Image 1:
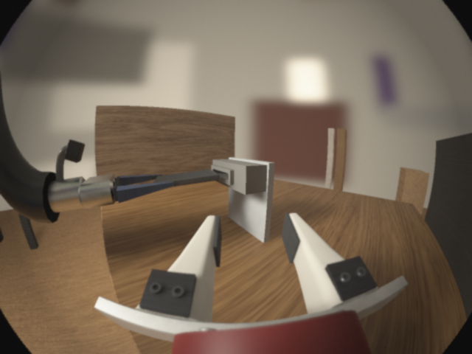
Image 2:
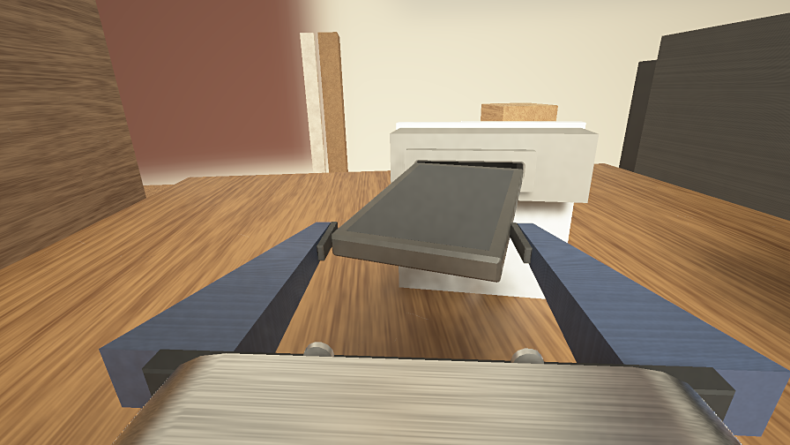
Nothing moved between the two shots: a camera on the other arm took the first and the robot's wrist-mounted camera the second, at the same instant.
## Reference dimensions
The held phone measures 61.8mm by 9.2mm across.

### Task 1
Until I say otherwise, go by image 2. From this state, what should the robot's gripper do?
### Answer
Swing the held phone's back end 10.3° to the right and 5.2° toward the top of the picture, pivoting on its tip. Shift the held phone 1.0 mm to the right and 0.6 mm toward the bottom of the picture. Then slide it straight in.
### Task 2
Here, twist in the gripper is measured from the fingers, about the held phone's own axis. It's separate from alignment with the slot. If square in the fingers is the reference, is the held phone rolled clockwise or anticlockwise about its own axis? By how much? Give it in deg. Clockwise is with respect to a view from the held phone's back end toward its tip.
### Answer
anticlockwise, 1.0°
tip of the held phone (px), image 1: (214, 173)
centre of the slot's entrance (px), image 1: (219, 174)
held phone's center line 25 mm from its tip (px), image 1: (200, 175)
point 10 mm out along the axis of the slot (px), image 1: (214, 174)
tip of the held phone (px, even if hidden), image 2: (466, 172)
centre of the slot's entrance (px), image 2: (467, 170)
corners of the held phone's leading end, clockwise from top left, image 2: (417, 164), (520, 170), (519, 182), (417, 174)
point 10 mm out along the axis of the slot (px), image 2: (467, 174)
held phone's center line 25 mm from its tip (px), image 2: (456, 186)
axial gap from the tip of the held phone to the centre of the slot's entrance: 8.5 mm
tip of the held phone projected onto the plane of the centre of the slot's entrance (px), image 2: (466, 169)
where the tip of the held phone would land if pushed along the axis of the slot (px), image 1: (219, 173)
